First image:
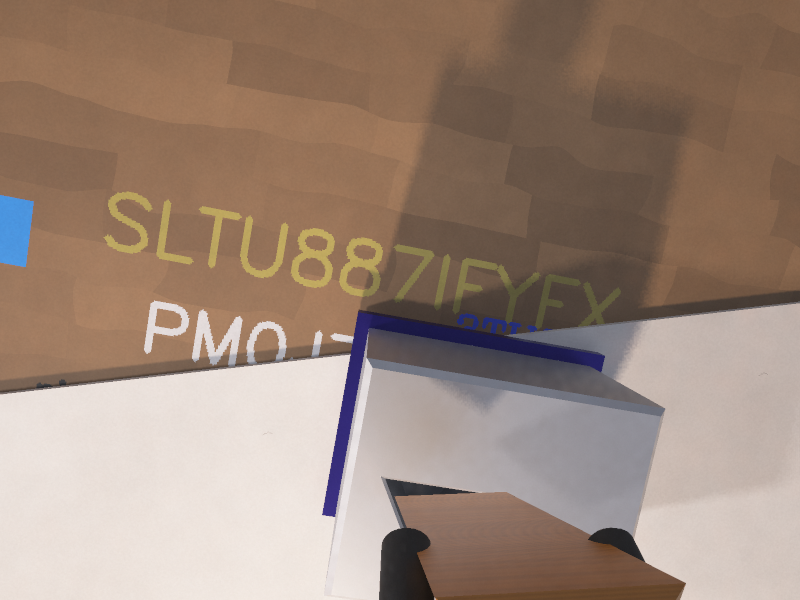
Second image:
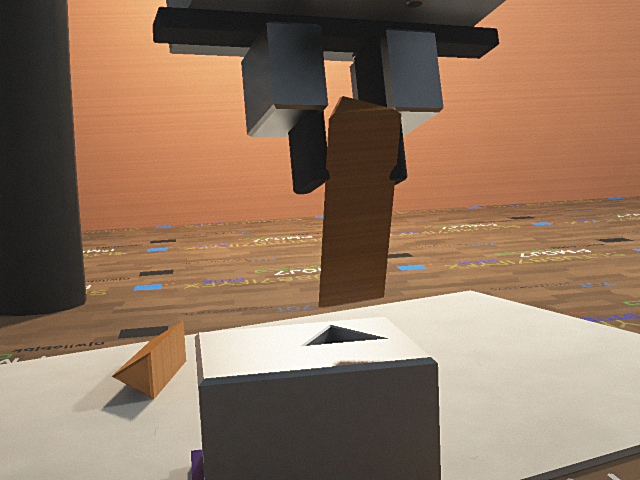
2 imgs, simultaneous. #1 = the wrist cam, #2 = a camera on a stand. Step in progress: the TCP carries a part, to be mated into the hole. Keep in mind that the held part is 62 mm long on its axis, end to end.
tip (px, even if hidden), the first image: [451, 527]
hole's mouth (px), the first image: [438, 521]
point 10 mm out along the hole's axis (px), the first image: [444, 547]
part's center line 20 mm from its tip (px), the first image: [471, 552]
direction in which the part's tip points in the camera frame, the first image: [-0.07, 0.21, 0.97]
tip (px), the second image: [343, 295]
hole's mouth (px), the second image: [339, 336]
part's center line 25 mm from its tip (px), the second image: [348, 223]
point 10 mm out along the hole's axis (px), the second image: [338, 306]
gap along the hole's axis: 14.8 mm
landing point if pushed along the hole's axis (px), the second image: [345, 341]
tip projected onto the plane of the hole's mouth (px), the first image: [441, 492]
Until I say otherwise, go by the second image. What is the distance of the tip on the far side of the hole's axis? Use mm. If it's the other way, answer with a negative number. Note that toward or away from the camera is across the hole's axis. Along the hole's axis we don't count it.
-6.7
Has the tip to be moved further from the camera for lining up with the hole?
yes
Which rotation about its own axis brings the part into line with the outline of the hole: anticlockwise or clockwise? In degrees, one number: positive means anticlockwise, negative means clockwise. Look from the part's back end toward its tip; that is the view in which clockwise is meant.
-11
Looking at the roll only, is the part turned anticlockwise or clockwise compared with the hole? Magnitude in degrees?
anticlockwise, 11°
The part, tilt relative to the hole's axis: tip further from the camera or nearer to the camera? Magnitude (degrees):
further, 18°
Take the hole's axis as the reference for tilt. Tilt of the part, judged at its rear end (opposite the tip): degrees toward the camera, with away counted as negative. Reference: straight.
18°
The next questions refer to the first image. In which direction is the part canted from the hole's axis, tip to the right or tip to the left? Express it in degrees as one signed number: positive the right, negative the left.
-6
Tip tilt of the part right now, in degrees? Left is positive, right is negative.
+6°
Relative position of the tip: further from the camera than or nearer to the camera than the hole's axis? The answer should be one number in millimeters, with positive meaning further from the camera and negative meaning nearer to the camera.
-6.6
